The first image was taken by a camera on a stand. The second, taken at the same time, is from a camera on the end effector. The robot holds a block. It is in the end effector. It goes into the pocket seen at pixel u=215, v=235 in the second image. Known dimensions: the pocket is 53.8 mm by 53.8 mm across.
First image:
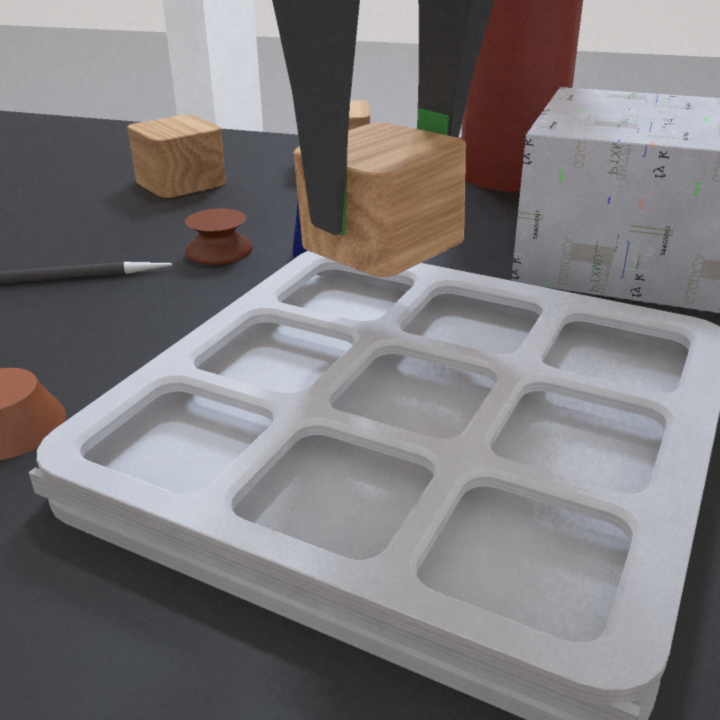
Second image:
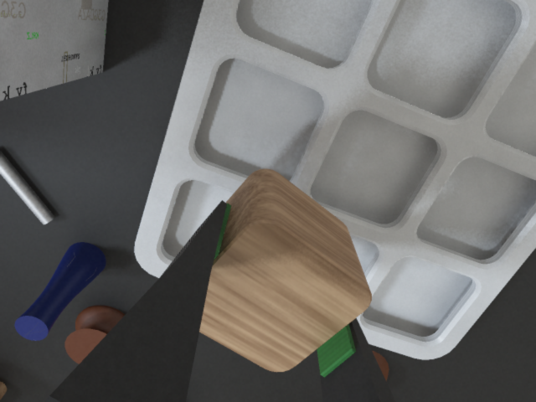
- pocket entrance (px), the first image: (347, 286)
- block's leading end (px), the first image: (383, 242)
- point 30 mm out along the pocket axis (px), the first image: (345, 227)
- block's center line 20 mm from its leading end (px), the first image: (381, 197)
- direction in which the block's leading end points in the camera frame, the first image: [0.05, 0.85, 0.53]
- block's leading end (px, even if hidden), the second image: (270, 239)
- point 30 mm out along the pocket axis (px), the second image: (207, 267)
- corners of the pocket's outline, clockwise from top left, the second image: (182, 176), (279, 211), (245, 286), (156, 258)
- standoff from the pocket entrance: 35.9 mm
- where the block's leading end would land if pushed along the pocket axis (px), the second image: (270, 203)
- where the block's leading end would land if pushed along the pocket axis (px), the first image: (382, 317)
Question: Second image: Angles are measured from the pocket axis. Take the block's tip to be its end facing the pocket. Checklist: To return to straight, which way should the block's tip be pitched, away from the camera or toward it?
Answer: The tip should be pitched 2° away from the camera.
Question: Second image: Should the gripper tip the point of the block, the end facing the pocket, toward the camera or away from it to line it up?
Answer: Away from it
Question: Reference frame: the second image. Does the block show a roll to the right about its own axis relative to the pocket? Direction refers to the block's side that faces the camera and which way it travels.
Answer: yes
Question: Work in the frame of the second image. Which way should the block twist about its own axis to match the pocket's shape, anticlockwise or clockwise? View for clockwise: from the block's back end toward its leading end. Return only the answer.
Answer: anticlockwise
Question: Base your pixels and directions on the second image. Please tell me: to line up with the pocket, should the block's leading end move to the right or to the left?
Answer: left
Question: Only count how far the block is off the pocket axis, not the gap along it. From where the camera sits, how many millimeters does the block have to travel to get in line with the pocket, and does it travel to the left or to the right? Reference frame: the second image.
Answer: 26.9 mm, to the left
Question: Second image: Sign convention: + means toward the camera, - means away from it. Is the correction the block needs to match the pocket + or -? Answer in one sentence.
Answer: The correction is -.
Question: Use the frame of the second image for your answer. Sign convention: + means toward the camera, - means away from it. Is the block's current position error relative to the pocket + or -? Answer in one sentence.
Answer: The error is +.
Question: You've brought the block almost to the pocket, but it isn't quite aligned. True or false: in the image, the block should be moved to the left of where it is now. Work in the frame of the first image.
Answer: True
